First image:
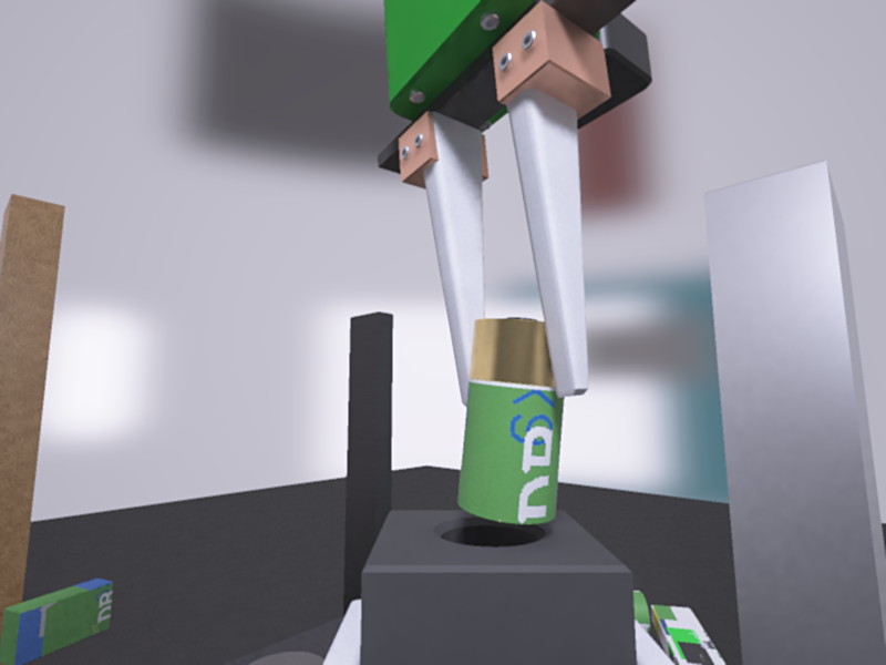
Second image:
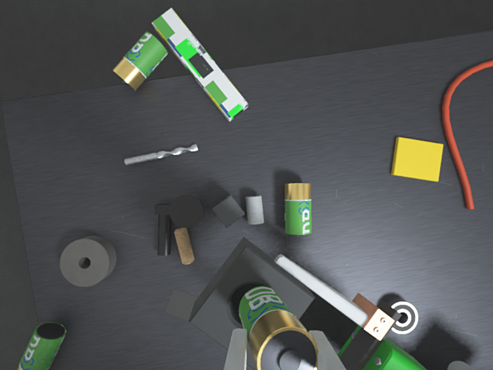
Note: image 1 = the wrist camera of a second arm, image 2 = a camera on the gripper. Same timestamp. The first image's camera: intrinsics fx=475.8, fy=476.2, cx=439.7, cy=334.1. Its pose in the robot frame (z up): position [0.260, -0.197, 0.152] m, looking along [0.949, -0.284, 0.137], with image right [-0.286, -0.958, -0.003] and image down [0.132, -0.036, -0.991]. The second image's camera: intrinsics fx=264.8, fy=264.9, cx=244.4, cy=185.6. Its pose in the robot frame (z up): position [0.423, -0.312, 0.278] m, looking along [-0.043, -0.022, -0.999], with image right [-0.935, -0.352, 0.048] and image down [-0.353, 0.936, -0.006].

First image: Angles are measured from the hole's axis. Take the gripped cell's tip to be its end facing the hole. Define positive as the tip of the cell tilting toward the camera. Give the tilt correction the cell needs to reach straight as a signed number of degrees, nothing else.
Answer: 4
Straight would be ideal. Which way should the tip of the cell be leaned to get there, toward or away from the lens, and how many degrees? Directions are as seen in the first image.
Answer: Toward the lens, 4°
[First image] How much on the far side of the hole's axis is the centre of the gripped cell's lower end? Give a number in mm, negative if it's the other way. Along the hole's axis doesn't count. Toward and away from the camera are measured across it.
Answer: -2.7
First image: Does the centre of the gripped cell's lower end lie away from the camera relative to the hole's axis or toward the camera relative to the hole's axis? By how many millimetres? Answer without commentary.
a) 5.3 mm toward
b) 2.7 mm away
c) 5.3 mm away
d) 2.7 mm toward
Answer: d
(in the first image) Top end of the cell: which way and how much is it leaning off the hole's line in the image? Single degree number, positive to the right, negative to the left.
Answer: 6°
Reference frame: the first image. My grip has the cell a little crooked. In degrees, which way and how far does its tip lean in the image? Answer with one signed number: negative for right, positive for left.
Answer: 6°
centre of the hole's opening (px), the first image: (488, 530)
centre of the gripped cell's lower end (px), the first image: (505, 508)
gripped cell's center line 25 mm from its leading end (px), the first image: (513, 415)
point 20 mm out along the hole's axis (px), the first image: (487, 455)
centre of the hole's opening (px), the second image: (251, 306)
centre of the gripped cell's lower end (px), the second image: (260, 308)
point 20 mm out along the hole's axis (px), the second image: (254, 323)
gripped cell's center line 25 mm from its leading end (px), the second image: (272, 329)
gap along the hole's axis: 6.4 mm
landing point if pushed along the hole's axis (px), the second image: (259, 303)
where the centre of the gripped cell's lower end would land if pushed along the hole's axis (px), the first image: (506, 533)
